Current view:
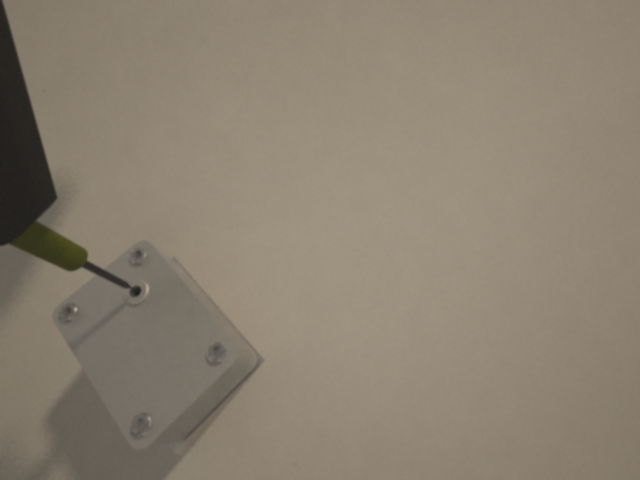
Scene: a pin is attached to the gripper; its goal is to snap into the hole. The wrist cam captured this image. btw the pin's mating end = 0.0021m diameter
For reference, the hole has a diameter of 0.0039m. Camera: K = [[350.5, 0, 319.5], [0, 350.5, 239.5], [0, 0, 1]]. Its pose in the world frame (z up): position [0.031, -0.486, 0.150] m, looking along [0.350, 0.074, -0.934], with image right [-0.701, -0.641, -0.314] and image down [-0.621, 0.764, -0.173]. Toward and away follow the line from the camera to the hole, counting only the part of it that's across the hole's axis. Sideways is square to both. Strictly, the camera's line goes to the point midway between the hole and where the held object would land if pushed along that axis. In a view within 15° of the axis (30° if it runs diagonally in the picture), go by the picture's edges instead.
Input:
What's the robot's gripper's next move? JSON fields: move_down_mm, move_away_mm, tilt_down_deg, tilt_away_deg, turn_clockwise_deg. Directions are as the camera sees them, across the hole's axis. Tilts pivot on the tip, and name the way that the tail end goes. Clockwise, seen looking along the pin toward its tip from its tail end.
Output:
{"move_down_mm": 0.3, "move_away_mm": 0.5, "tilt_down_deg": 0, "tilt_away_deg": 0, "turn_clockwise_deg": 0}
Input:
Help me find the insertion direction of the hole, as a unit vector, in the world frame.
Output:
[0.00, 0.33, -0.94]
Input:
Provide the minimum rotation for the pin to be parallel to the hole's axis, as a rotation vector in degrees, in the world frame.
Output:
[0, 0, 0]
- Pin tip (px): [131, 288]
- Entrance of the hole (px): [135, 291]
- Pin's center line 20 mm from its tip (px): [88, 265]
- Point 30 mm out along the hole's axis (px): [66, 256]
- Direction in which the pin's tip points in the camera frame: [0.08, 0.42, 0.90]
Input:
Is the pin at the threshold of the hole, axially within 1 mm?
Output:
No
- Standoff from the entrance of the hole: 3.3 mm
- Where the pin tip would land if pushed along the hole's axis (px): [137, 291]
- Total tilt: 0°
